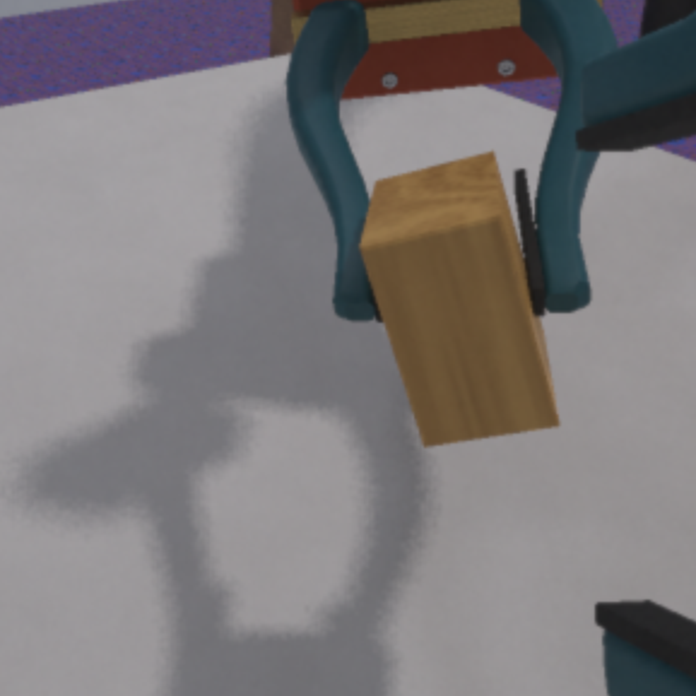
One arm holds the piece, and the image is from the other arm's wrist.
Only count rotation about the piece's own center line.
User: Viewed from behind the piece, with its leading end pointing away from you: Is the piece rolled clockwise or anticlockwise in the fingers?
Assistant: clockwise
